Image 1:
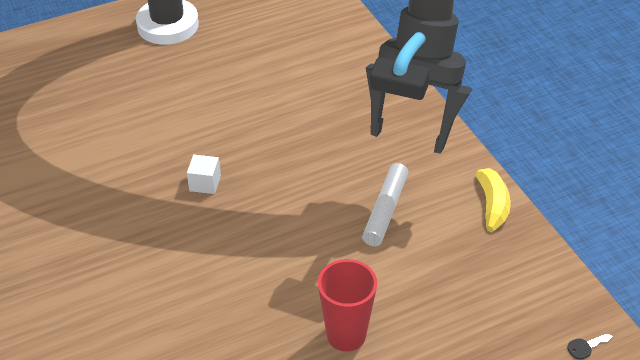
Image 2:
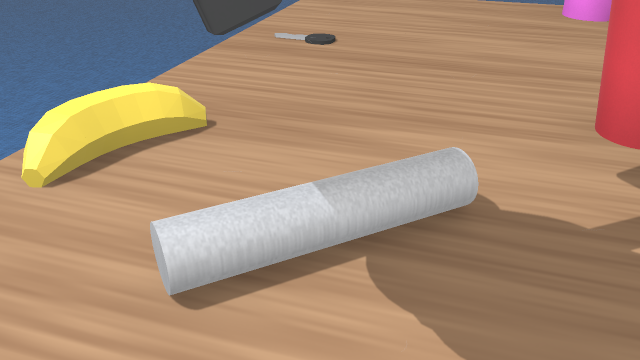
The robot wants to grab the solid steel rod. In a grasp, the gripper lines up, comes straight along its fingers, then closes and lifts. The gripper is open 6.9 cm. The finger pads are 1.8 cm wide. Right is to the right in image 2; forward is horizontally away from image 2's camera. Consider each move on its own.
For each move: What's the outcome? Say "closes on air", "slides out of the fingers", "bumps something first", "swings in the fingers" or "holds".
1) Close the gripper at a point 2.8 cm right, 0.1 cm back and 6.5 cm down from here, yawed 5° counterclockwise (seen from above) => slides out of the fingers
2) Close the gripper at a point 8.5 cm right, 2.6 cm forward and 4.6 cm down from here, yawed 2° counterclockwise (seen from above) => closes on air
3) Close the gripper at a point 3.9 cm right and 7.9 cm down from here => holds
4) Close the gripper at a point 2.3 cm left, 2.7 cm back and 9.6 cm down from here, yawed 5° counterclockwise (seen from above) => bumps something first
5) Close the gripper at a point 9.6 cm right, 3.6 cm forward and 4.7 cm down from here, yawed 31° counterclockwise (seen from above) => closes on air
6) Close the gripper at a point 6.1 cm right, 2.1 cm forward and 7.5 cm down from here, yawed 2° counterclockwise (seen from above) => holds
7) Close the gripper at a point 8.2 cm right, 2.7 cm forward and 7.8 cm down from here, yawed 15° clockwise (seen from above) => swings in the fingers
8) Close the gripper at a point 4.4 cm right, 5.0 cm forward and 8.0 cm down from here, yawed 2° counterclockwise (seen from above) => bumps something first
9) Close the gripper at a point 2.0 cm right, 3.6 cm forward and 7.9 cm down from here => bumps something first
